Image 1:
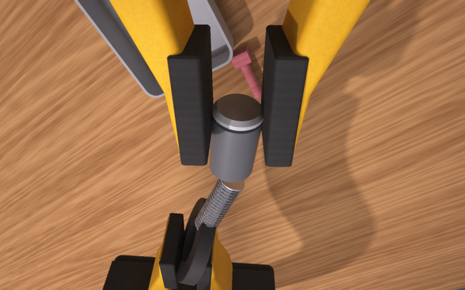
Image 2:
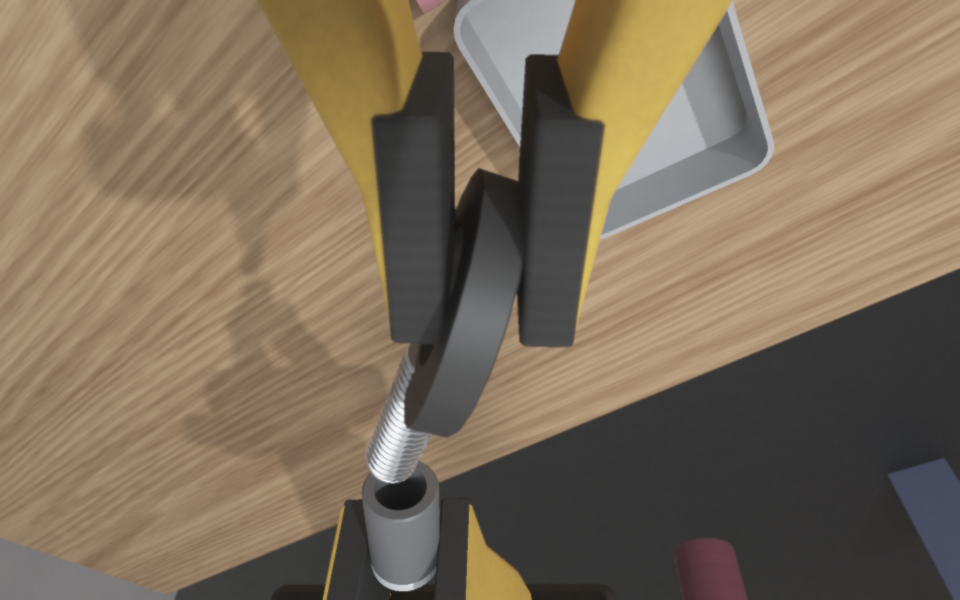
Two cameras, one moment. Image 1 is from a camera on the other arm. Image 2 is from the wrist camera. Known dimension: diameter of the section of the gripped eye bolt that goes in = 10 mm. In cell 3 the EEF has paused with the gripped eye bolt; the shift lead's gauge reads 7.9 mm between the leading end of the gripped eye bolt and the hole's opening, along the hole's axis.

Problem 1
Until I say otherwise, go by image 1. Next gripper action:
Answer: Tilt the gripped eye bolt's rear end 17° to the right and 7° further from the camera, pivoting on its tip. Shift the gripped eye bolt 1.5 mm to the left. Then push it straight in.
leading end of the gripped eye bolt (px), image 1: (233, 179)
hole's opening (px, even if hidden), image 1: (231, 165)
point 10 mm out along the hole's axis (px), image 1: (228, 183)
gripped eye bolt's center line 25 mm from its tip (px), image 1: (209, 217)
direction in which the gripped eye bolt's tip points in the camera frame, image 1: [0.39, -0.71, -0.59]
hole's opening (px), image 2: (400, 487)
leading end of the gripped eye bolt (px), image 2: (390, 460)
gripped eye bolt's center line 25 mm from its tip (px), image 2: (426, 379)
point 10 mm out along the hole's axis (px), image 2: (397, 453)
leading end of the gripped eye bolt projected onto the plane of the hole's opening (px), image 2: (392, 486)
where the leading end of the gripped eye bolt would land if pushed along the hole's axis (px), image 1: (235, 165)

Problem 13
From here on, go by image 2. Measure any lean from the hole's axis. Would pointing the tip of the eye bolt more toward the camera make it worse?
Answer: No

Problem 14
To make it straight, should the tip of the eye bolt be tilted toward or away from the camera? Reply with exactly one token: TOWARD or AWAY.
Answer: TOWARD

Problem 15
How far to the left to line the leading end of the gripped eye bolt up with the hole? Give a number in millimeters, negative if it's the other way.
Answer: -1.5

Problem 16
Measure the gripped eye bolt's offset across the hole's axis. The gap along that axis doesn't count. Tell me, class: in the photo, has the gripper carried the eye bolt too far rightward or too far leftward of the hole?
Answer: It has carried it too far leftward.
